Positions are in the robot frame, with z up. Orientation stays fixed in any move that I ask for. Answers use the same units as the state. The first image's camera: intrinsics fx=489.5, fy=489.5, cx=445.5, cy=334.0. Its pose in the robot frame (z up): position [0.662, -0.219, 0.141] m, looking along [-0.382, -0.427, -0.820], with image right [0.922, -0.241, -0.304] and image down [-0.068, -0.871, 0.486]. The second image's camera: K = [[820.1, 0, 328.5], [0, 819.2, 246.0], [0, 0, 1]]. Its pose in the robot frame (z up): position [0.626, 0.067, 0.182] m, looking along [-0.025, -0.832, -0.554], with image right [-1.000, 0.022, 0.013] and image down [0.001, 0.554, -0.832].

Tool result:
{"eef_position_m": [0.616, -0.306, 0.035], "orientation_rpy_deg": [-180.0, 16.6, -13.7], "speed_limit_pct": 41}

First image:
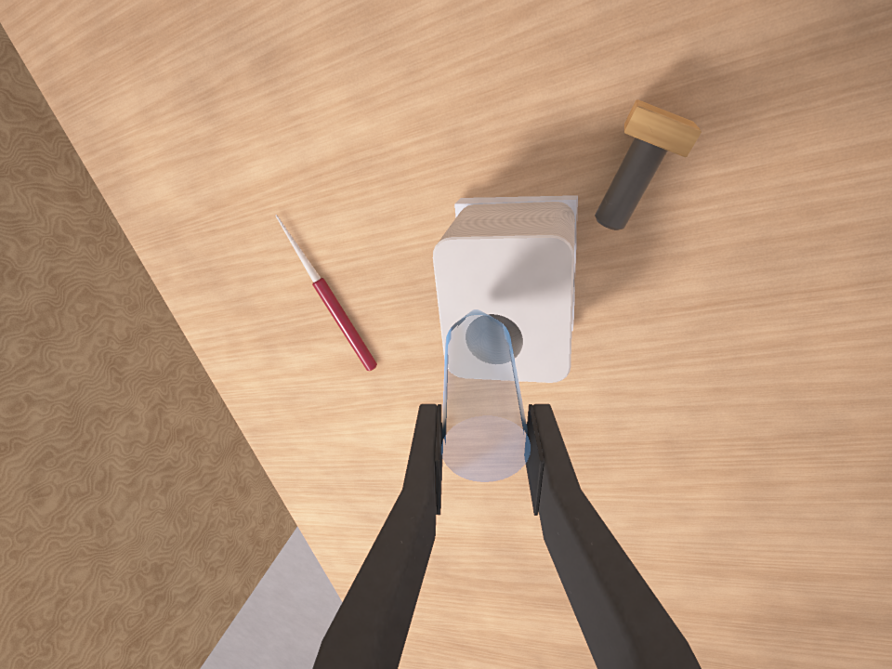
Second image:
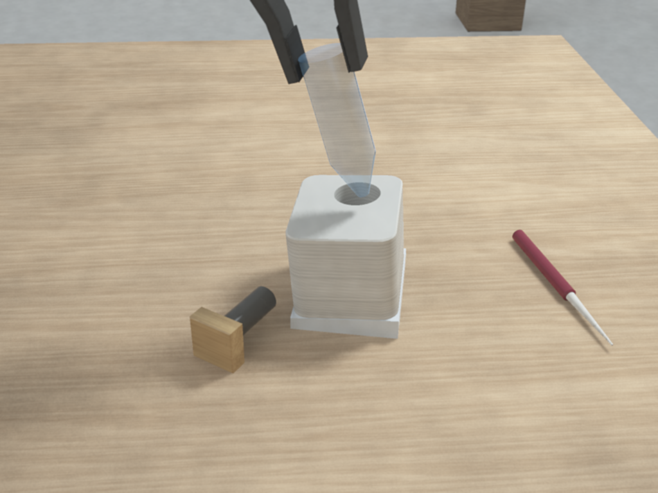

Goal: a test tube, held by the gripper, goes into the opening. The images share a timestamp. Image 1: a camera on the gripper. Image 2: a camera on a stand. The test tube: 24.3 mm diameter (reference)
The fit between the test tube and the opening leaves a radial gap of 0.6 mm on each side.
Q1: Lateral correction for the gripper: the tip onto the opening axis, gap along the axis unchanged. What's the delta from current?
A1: [0.003, -0.017, 0.000]
